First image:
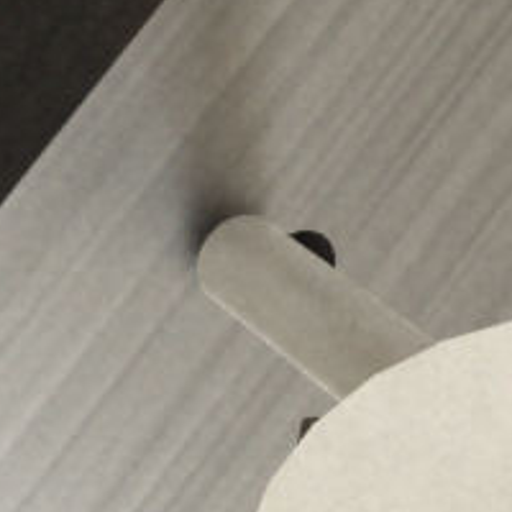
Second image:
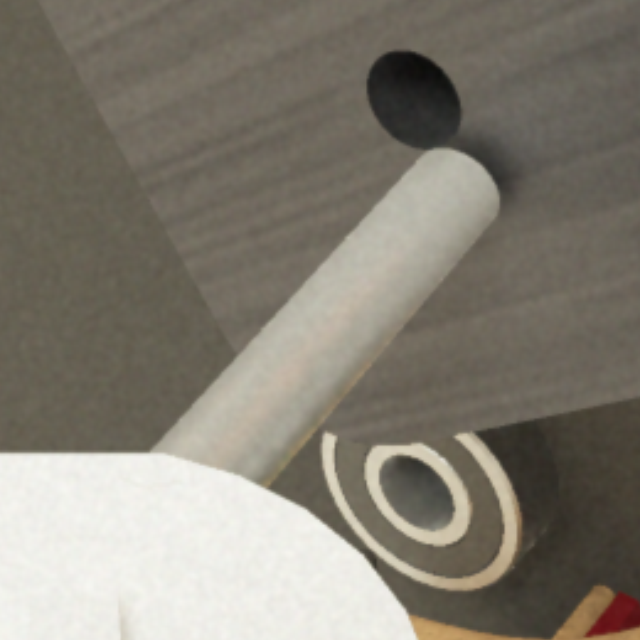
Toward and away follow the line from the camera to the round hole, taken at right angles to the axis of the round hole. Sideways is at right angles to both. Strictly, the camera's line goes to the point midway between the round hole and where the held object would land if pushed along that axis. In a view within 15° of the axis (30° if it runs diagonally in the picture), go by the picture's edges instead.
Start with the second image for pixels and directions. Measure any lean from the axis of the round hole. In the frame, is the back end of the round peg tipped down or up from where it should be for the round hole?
down

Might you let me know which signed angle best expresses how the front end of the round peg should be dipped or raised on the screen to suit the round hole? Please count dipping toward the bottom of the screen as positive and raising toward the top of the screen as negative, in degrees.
+6°

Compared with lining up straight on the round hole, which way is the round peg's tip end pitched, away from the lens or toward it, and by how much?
Toward the lens, 5°

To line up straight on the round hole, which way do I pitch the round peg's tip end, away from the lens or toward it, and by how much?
Away from the lens, 5°

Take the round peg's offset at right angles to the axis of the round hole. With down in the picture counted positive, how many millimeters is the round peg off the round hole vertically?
5 mm

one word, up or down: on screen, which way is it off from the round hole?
down

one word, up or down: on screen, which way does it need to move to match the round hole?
up
